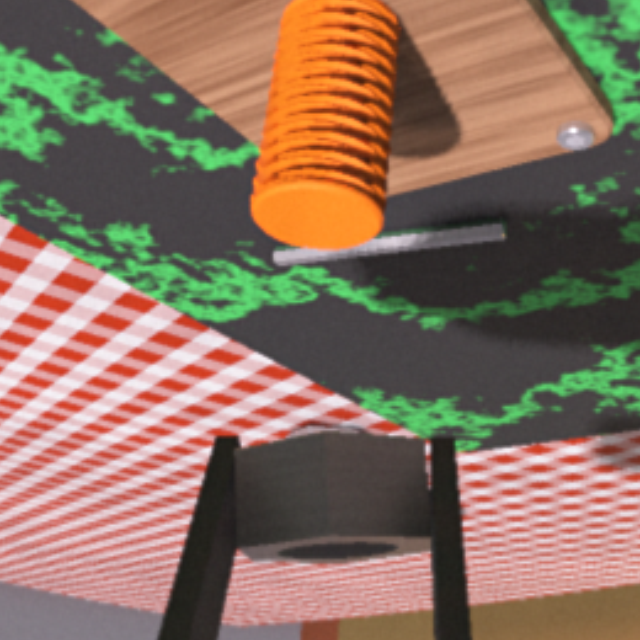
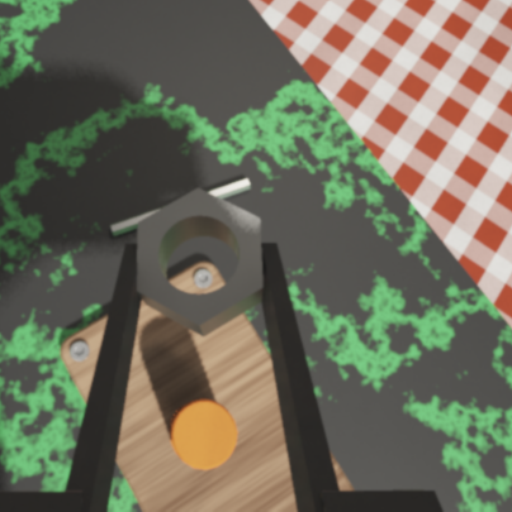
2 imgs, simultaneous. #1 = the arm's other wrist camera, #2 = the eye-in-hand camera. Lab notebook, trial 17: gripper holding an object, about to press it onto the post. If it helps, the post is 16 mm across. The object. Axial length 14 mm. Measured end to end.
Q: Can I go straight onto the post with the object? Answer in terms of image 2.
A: No. Swing the object's tail end 7.6° right and 3.0° down in the image, pivoting on its leading end. Move the object 1 mm right and 35 mm down in the image. Then push it straight on.
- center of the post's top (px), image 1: x=316, y=220
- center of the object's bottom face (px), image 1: x=332, y=455
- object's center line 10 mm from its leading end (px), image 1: x=336, y=525
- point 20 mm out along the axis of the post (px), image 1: x=298, y=383
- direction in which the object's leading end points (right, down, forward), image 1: [-0.07, -0.93, 0.36]
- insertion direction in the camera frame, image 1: [0.06, -0.91, 0.41]
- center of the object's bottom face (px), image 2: x=203, y=271
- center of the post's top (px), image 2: x=204, y=433
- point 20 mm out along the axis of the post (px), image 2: x=211, y=436
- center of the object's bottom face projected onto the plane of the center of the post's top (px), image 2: x=198, y=286
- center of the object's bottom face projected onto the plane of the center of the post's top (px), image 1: x=343, y=337
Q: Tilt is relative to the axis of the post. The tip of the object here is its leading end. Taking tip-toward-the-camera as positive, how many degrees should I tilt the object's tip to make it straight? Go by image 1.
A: -2.3 degrees
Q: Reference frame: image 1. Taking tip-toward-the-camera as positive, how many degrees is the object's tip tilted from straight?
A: 2.3 degrees
